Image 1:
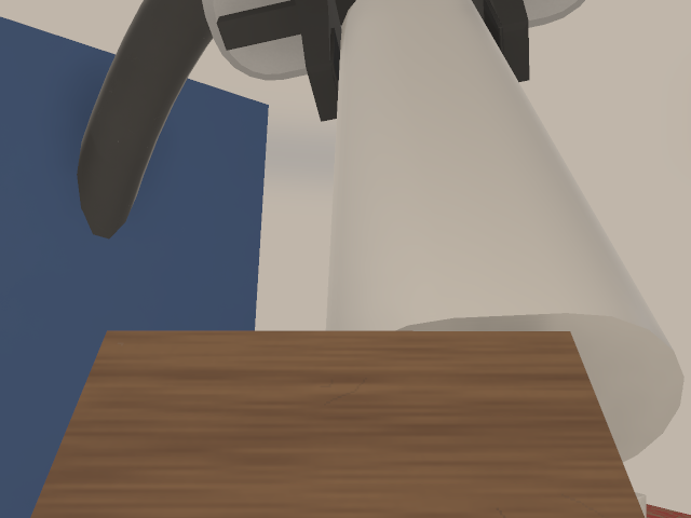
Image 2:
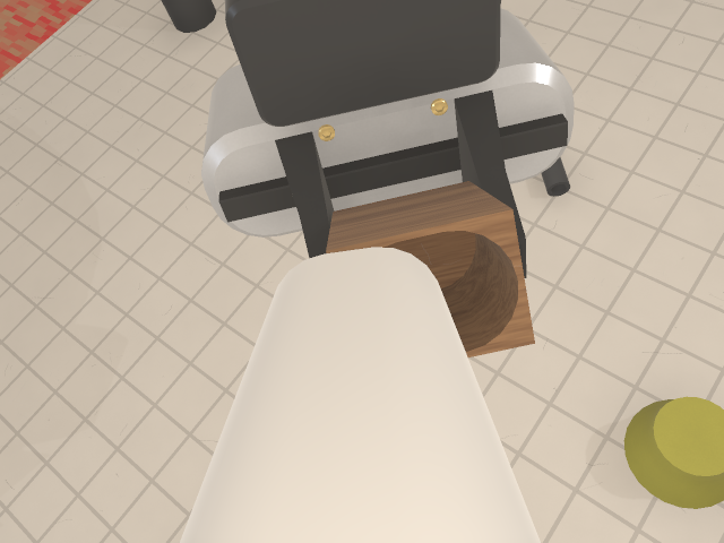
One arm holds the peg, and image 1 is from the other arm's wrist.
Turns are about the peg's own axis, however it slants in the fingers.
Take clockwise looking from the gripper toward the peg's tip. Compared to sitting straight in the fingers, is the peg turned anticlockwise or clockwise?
Anticlockwise
